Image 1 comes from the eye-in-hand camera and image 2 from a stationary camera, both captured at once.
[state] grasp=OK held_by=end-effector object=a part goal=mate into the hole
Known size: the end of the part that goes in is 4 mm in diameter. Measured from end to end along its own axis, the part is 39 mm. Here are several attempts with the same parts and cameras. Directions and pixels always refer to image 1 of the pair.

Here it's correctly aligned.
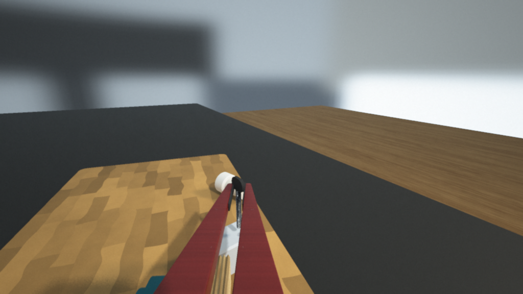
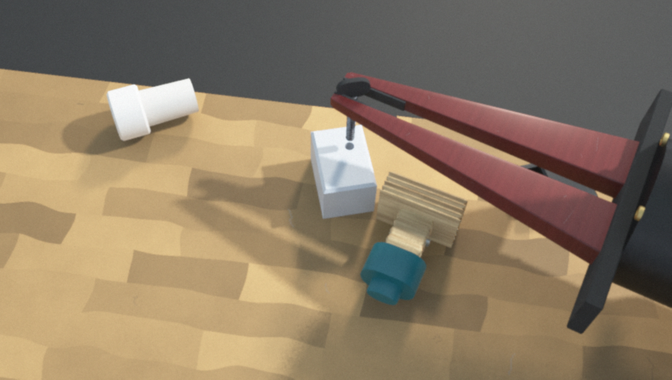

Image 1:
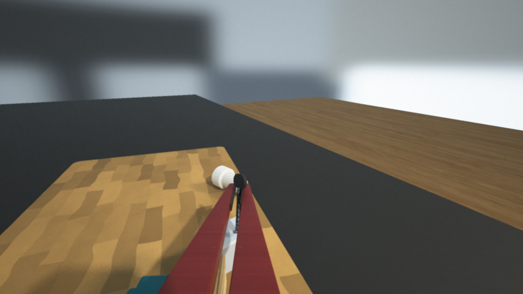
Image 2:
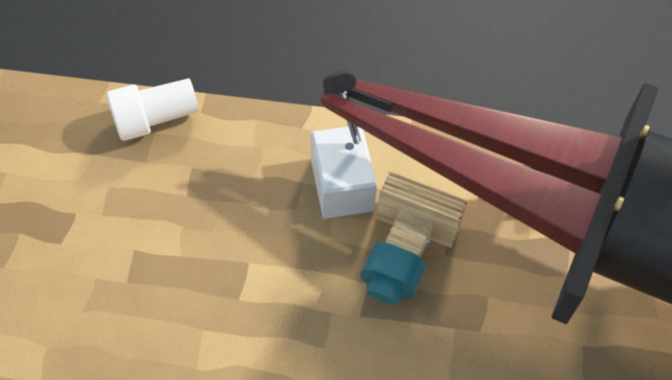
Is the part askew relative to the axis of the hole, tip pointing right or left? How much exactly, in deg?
Left, 4°
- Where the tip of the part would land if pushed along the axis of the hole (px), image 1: (237,234)
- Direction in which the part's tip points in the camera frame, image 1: [-0.05, 1.00, 0.03]

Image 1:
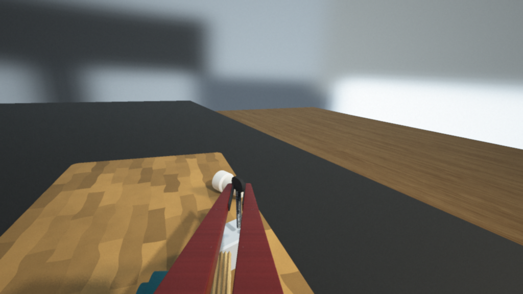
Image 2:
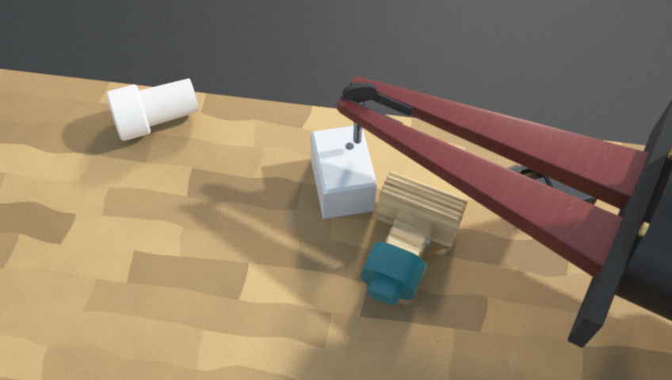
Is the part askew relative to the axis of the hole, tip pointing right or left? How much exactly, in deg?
Right, 2°
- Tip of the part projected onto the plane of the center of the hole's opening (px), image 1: (239,234)
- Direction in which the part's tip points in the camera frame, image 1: [-0.01, 0.95, 0.30]
